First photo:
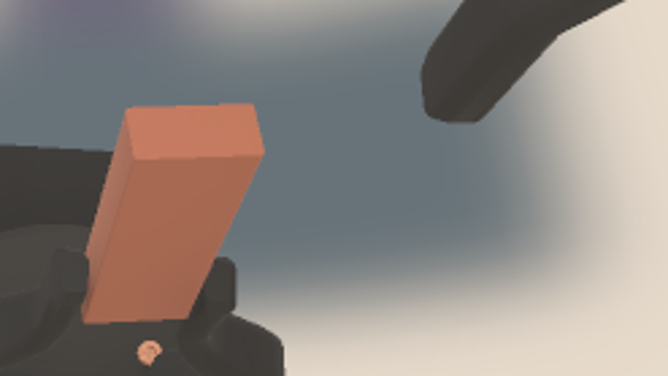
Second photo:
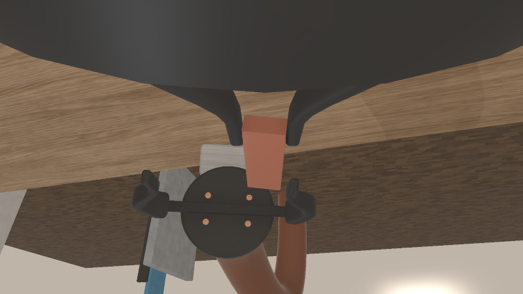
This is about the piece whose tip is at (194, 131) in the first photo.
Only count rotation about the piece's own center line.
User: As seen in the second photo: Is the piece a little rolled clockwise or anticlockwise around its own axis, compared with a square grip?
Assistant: clockwise

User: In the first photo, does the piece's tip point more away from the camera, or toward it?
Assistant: toward
